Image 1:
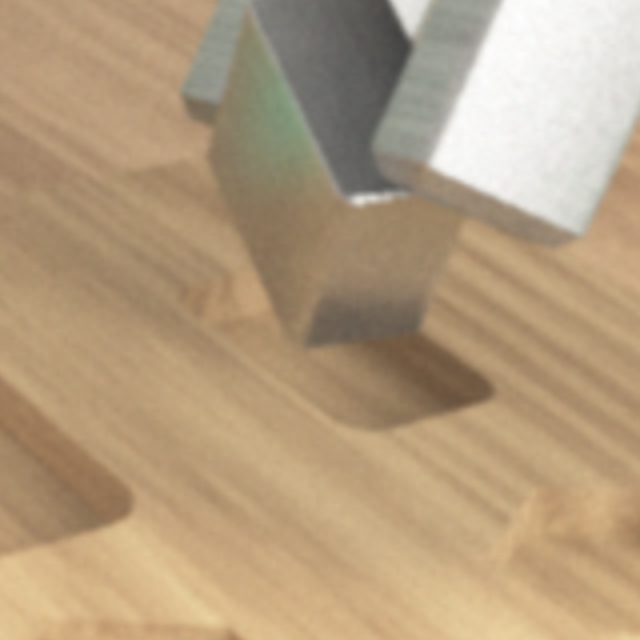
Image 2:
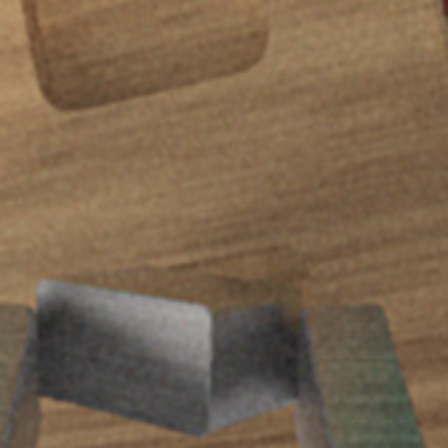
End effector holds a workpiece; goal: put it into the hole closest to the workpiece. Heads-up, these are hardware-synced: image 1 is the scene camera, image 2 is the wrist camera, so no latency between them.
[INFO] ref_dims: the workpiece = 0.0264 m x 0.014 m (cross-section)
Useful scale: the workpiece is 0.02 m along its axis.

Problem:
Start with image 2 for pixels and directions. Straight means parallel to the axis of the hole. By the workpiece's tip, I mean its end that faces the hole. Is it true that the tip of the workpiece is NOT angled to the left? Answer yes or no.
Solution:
yes
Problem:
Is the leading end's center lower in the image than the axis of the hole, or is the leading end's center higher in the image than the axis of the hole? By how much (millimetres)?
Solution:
Higher, 3 mm
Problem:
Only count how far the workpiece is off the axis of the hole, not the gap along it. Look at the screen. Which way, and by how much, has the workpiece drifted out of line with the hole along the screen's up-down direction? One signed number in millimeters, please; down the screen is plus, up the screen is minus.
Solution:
-3 mm
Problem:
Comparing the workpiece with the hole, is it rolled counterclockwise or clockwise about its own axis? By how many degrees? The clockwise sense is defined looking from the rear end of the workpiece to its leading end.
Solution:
Clockwise, 14°
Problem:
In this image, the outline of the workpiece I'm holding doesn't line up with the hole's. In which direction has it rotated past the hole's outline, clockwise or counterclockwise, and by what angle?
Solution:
Clockwise, 14°.
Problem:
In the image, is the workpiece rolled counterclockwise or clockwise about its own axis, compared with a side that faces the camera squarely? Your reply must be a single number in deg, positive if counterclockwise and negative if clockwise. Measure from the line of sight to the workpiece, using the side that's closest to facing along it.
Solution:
-19
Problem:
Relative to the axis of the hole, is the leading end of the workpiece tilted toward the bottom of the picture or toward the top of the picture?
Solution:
Down
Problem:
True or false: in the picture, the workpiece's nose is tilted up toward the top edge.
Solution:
False
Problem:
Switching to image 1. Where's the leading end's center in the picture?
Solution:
(311, 240)
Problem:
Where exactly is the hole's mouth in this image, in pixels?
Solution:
(333, 342)
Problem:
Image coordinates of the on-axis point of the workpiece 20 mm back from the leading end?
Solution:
(362, 88)
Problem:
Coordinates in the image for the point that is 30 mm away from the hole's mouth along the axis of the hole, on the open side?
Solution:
(386, 54)
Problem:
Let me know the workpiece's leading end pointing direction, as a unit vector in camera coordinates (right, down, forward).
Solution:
[-0.11, 0.54, 0.84]
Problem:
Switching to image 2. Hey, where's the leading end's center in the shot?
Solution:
(214, 329)
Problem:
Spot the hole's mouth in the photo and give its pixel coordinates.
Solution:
(210, 329)
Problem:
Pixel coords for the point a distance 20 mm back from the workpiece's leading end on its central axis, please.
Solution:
(116, 353)
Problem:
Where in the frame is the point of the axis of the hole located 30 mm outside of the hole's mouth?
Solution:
(143, 395)
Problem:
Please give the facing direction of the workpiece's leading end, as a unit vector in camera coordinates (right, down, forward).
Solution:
[0.60, 0.12, 0.79]
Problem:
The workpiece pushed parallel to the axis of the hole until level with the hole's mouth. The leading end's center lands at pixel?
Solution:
(232, 312)
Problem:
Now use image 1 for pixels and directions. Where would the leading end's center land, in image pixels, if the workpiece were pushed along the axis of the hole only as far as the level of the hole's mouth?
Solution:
(296, 329)
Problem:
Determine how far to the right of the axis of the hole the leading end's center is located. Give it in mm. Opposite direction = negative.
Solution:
-4
